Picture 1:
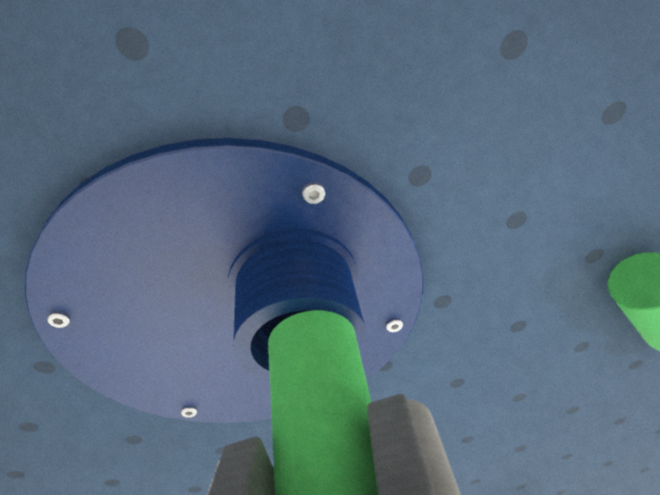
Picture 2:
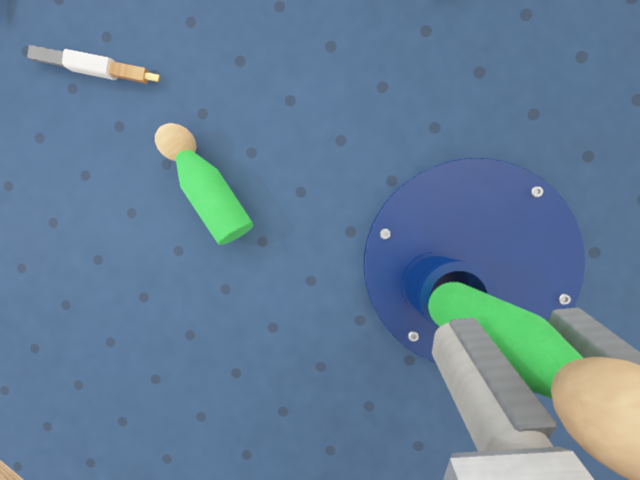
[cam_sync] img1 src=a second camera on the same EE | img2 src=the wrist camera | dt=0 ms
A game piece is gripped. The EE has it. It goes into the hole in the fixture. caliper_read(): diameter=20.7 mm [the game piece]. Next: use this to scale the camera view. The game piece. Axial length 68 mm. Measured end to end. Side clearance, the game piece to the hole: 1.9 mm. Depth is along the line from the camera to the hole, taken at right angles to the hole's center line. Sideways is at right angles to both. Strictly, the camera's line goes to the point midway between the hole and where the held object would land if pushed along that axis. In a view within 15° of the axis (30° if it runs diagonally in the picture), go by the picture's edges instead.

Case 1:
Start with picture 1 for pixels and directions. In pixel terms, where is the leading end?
[312, 339]

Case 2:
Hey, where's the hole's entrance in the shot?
[301, 345]

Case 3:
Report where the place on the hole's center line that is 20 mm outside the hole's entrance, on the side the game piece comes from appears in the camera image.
[309, 420]

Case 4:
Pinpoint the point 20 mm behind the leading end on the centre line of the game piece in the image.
[322, 415]

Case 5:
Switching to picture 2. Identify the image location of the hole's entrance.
[458, 298]

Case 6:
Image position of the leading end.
[452, 305]

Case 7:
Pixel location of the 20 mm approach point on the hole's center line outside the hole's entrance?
[490, 315]

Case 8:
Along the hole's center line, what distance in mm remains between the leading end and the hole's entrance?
1.2 mm

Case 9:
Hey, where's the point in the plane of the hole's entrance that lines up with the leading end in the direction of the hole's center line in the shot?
[451, 304]

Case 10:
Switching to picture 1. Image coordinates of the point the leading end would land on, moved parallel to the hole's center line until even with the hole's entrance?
[311, 335]

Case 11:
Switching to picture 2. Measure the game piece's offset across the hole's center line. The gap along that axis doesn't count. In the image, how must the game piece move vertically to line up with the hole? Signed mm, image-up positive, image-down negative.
+4.0 mm

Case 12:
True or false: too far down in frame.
True

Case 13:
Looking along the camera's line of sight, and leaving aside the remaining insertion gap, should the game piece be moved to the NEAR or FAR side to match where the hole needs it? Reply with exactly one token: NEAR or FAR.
FAR

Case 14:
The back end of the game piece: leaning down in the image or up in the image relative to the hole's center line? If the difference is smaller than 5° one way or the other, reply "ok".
ok

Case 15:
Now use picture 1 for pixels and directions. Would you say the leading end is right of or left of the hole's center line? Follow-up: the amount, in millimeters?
right, 2.8 mm
